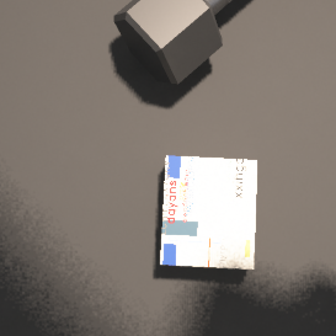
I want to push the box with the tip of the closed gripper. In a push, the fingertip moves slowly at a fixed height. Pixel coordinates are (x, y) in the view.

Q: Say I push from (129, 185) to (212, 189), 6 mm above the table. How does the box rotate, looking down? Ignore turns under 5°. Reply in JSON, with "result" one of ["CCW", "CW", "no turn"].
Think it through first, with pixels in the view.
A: In the view, it goes mostly right.
The center of mass is at (207, 213).
The push's line passes above the center of mass.
Pushing right, above the center of mass, turns it clockwise.
Answer: {"result": "CW"}
